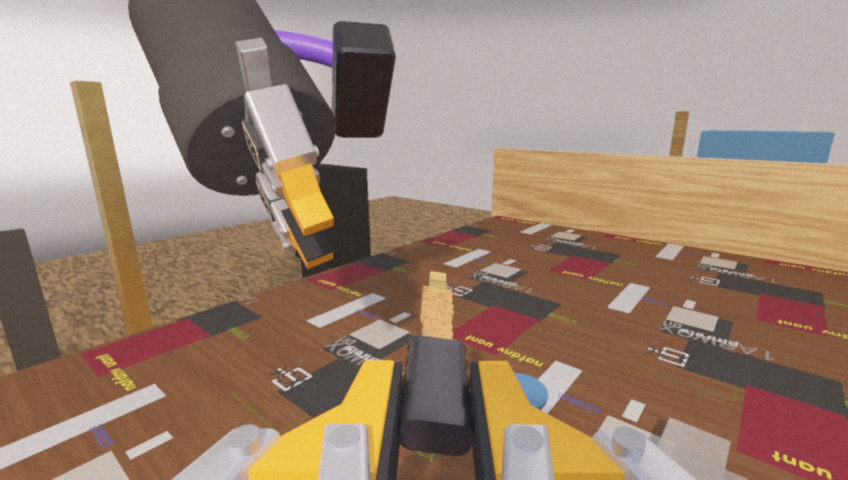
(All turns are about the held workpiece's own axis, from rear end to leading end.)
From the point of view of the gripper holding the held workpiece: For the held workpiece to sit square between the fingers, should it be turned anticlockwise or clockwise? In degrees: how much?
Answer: 8° anticlockwise

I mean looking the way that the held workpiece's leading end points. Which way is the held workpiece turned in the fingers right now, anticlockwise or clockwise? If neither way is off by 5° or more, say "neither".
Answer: clockwise

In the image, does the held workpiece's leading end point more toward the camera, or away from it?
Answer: away
